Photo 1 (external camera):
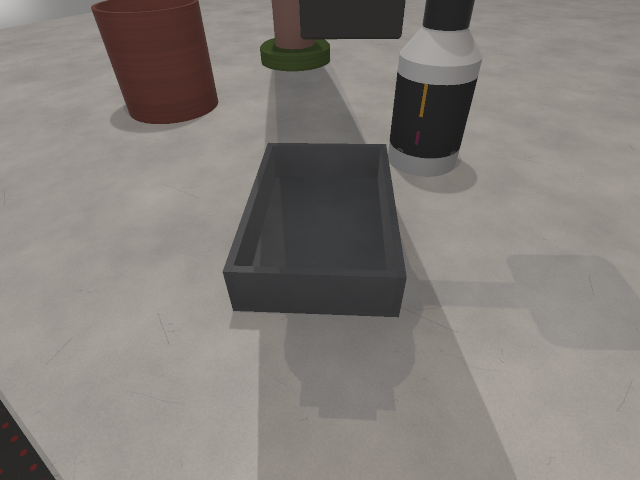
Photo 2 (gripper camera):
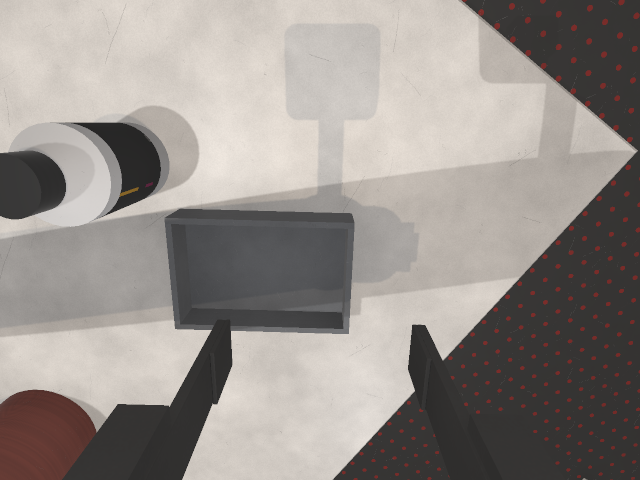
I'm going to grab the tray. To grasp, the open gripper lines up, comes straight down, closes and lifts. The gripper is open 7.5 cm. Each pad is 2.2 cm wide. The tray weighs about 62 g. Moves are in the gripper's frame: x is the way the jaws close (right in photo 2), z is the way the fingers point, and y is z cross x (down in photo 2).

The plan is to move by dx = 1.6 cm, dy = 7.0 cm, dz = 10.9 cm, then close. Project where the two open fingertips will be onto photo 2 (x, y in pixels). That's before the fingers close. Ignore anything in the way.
(292, 345) and (393, 348)

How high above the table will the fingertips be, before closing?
1.8 cm

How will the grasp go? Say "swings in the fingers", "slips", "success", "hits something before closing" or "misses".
misses
